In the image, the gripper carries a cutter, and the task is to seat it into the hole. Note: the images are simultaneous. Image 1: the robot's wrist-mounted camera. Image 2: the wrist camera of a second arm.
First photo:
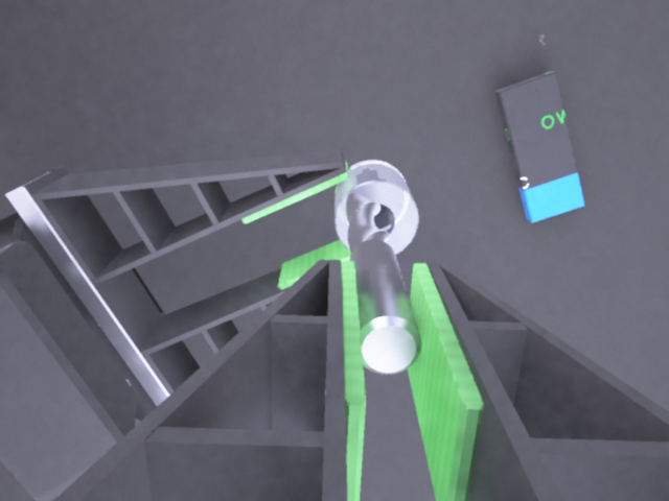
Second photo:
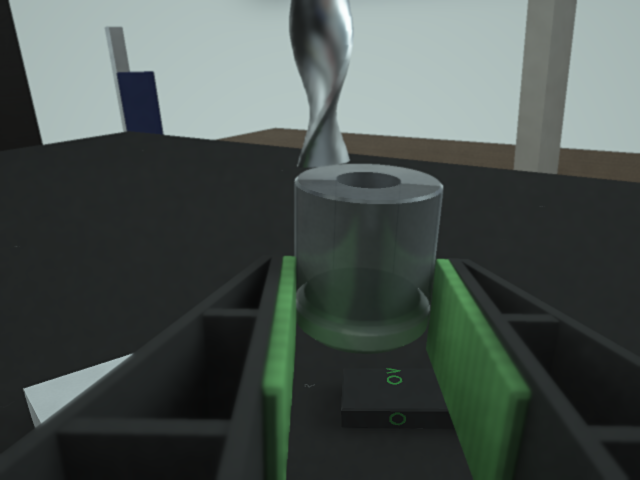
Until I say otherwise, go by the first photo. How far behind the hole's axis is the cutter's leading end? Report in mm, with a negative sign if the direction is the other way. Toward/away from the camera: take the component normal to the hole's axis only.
-6

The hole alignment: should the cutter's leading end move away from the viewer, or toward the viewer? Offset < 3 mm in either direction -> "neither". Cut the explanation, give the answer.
Away

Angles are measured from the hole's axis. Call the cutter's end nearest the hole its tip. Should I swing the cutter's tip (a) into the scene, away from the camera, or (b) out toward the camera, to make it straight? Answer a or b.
b

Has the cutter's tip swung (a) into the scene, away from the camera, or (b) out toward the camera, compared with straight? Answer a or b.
a

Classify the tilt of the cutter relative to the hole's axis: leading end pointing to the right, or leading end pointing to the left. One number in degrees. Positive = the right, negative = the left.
-1

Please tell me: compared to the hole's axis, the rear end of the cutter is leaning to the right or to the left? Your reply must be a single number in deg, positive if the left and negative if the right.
-1
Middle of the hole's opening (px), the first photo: (376, 221)
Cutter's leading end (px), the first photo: (362, 204)
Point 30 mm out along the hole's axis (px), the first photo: (386, 271)
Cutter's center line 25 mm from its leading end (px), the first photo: (368, 236)
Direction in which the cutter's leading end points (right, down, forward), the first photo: [0.00, -0.34, 0.94]
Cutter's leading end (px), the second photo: (324, 163)
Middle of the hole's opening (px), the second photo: (368, 179)
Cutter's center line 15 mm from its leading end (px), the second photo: (321, 51)
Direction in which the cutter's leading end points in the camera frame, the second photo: [0.02, 0.94, 0.34]
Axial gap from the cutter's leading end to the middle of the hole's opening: 3 mm
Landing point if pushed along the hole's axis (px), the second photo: (323, 181)
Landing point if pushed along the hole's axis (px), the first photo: (361, 201)

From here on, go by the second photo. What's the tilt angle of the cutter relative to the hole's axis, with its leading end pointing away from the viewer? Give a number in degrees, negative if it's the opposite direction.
-1
